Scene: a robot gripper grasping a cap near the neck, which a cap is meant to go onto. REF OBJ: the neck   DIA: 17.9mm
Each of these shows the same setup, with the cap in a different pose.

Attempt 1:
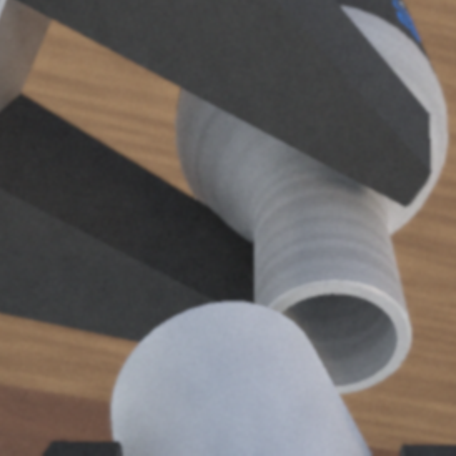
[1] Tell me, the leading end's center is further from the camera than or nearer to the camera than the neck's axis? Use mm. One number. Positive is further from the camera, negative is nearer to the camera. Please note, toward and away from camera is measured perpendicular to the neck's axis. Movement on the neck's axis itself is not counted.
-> 2

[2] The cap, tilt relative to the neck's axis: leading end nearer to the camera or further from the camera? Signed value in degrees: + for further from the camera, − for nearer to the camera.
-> 13

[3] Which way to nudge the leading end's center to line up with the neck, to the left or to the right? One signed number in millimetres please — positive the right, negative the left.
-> 13
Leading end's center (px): (218, 396)
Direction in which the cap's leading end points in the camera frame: [-0.23, -0.23, 0.95]
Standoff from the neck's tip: 5 mm

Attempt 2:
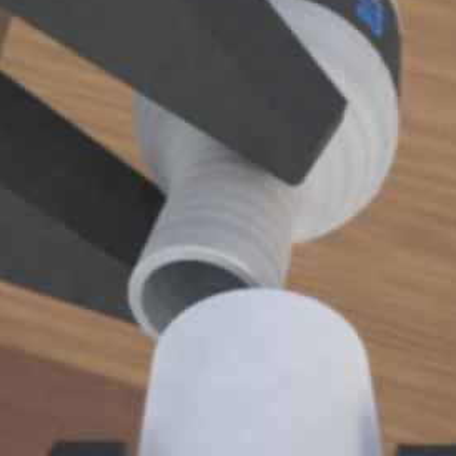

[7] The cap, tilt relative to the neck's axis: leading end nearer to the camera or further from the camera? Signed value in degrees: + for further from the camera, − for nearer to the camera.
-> 3

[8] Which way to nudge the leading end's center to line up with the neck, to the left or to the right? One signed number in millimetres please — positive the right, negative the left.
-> -8
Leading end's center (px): (259, 370)
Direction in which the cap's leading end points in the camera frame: [0.02, -0.42, 0.91]
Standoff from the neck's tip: 7 mm

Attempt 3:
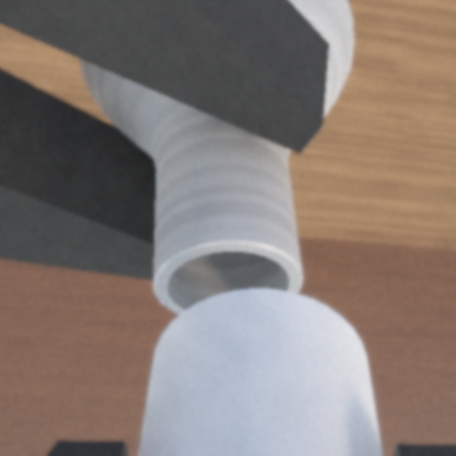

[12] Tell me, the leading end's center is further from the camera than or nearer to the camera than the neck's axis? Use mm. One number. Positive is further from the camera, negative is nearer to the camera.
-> -1

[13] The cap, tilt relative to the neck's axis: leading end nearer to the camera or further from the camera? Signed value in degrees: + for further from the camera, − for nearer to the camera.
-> 18

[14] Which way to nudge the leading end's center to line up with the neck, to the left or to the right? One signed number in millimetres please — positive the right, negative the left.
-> -3
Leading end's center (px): (259, 370)
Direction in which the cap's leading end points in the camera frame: [0.02, -0.42, 0.91]
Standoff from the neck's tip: 11 mm

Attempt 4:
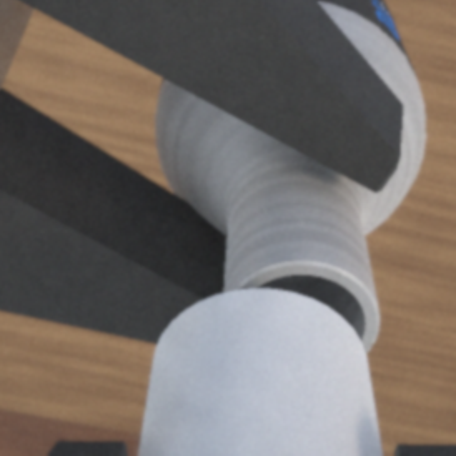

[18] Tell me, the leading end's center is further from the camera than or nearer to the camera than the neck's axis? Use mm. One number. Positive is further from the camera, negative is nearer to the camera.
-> 2

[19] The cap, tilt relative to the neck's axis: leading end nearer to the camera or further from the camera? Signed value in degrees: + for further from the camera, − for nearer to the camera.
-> 0

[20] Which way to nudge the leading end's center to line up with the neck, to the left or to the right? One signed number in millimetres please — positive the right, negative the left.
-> 5
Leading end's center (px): (259, 370)
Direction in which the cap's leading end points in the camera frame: [0.02, -0.42, 0.91]
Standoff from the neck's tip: 5 mm

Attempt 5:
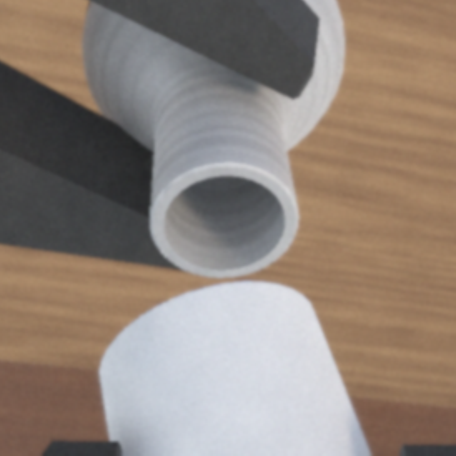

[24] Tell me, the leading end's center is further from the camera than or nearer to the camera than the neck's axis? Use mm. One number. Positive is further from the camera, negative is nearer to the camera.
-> 4

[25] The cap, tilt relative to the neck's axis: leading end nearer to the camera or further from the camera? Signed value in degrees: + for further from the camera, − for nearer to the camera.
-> -12

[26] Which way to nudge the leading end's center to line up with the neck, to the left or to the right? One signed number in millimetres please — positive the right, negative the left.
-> 2
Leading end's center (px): (210, 348)
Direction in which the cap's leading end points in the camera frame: [-0.27, -0.62, 0.73]
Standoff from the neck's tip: 15 mm

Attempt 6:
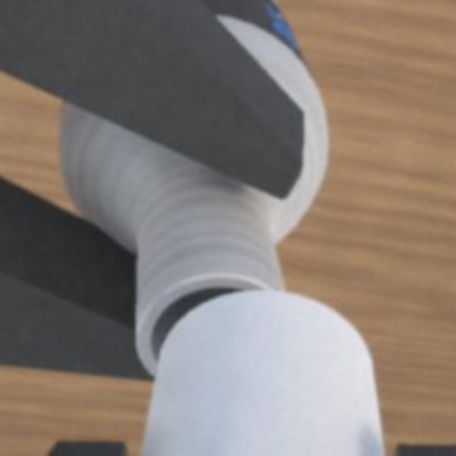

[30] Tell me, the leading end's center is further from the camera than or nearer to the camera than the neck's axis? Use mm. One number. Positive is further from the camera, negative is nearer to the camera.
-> 2

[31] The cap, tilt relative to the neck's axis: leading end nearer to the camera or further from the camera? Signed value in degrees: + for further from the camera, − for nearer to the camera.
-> 2

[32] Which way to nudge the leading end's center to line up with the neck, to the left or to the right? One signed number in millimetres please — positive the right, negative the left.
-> -5
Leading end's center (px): (264, 374)
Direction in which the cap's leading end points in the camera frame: [0.05, -0.39, 0.92]
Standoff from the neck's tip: 5 mm

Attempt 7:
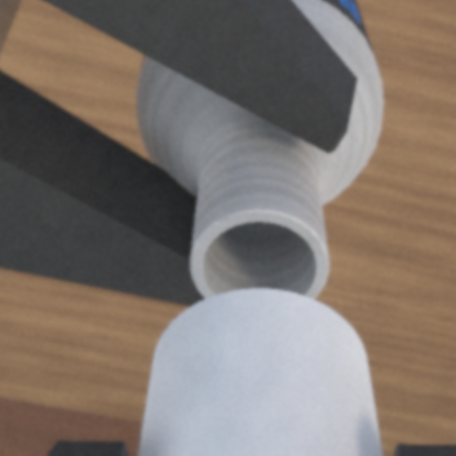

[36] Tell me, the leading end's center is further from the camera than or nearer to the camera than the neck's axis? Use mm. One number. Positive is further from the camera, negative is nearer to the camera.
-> 0

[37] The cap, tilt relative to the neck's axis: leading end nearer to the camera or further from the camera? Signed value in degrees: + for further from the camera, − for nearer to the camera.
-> 0

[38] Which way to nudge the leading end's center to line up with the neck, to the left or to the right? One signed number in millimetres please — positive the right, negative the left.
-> 0
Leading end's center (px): (259, 370)
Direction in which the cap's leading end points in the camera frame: [0.02, -0.42, 0.91]
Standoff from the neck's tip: 17 mm

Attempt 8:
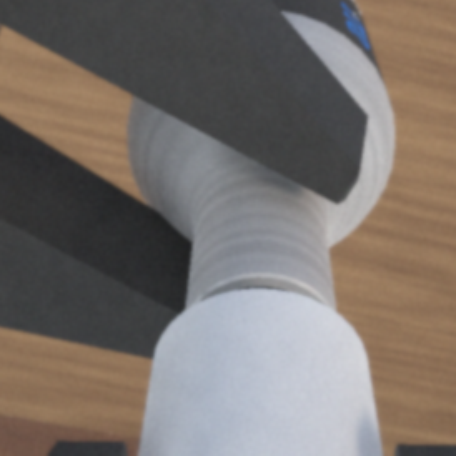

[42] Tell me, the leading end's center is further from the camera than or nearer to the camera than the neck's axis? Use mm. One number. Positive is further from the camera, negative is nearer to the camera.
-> 0

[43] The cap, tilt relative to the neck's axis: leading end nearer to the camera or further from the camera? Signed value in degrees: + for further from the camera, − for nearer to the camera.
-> 0

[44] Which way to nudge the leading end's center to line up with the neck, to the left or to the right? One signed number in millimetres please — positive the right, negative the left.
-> 0
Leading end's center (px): (260, 370)
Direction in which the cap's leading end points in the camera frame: [0.02, -0.42, 0.91]
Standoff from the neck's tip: 5 mm
